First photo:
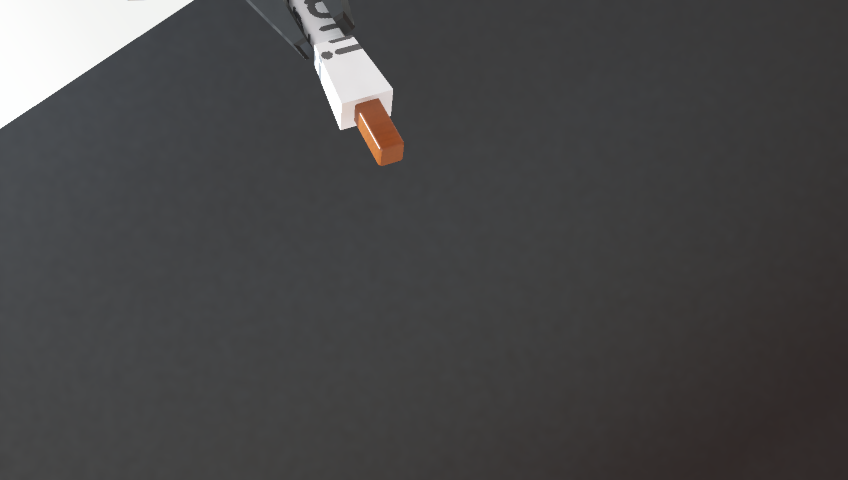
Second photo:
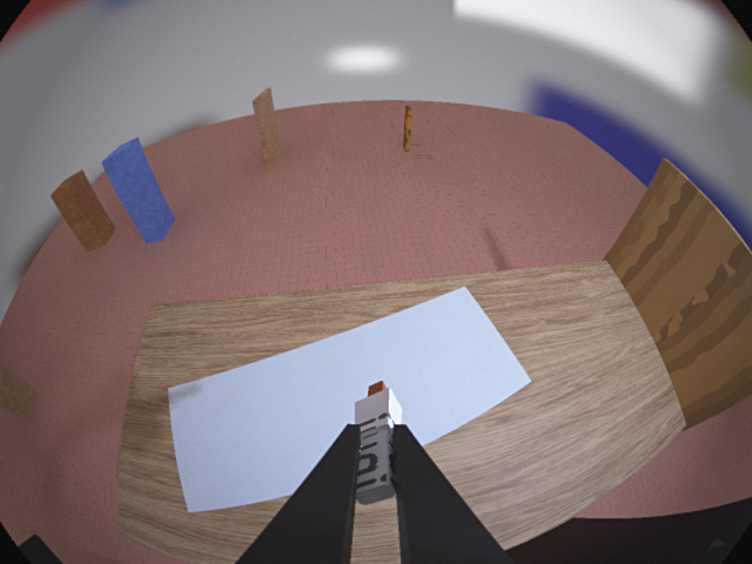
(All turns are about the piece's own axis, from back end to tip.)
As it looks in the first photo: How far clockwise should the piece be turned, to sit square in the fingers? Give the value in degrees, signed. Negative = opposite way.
-27
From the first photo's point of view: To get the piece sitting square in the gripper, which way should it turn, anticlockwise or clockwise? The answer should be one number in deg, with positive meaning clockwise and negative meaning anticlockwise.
-27
